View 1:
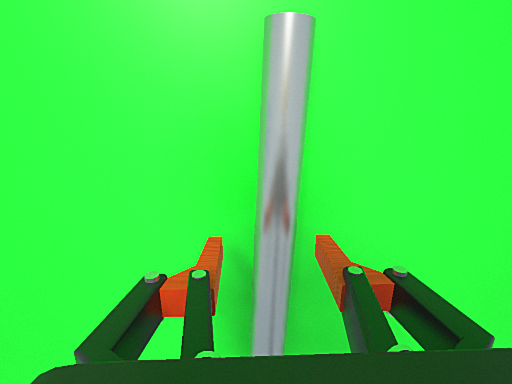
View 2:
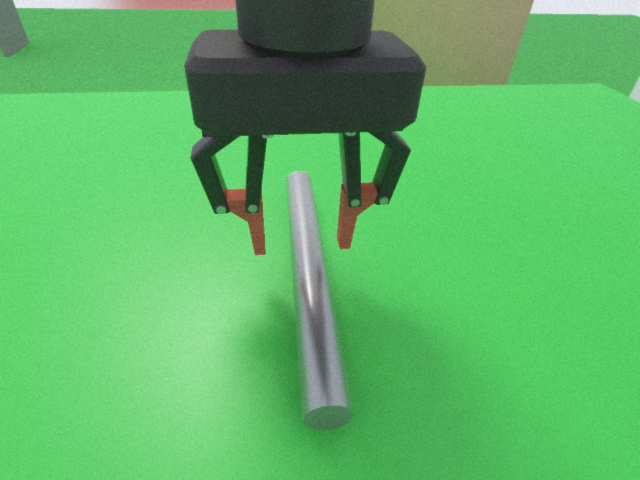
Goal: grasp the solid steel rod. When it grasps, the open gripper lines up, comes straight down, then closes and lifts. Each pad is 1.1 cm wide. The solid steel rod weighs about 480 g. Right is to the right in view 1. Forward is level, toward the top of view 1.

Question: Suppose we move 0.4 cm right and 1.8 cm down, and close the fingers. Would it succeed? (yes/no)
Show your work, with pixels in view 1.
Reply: Open fingertips: (232, 229) and (314, 227)
Their height above the table: 0.8 cm
Way in: clear.
The fingers overlap it by 1.3 cm from their tips.
Width at the pads: 2.0 cm
Once gripped, the pads press on it head-on.
Weight: about 480 g
Center of mass: (275, 231), 0.1 cm horizontally from the middle of where it's gripped
The pads can hold that.
Answer: yes
